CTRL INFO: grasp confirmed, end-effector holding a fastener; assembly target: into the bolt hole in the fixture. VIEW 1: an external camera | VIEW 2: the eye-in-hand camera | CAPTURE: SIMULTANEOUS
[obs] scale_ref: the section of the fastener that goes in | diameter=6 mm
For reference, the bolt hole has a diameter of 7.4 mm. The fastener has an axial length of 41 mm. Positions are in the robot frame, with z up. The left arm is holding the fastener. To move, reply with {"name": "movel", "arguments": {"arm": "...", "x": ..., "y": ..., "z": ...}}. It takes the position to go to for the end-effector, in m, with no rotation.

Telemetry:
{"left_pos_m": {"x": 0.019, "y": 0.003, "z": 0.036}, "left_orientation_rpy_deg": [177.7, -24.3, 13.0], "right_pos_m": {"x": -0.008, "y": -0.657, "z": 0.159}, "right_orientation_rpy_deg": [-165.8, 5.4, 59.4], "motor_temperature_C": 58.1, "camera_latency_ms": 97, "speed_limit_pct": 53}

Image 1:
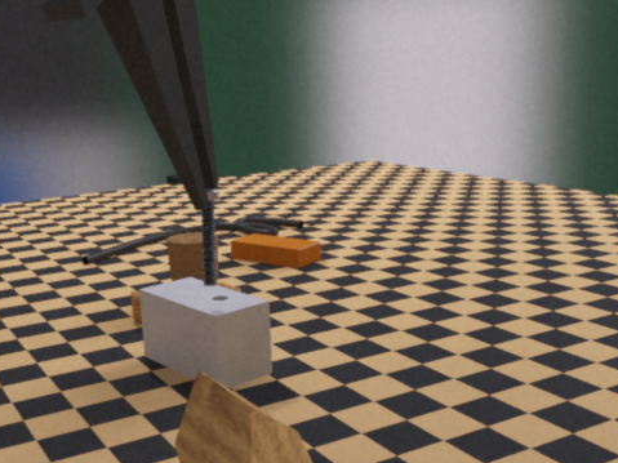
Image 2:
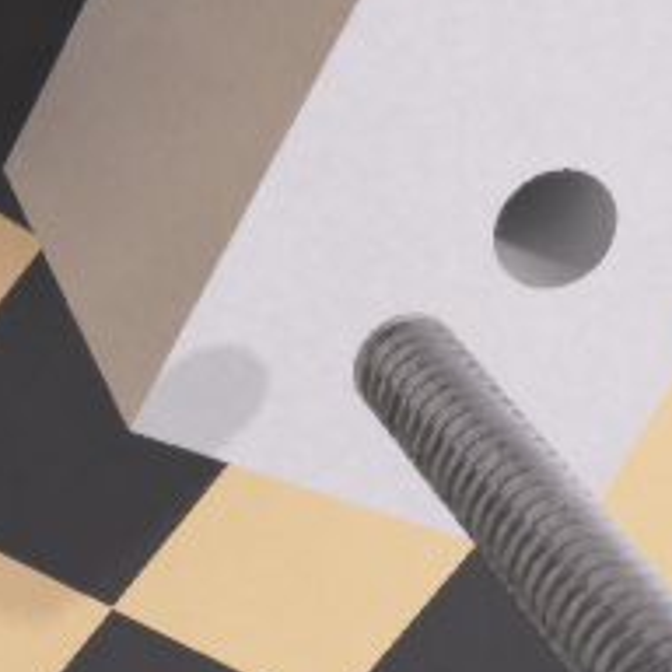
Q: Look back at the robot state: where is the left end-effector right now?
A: {"x": 0.019, "y": 0.003, "z": 0.036}
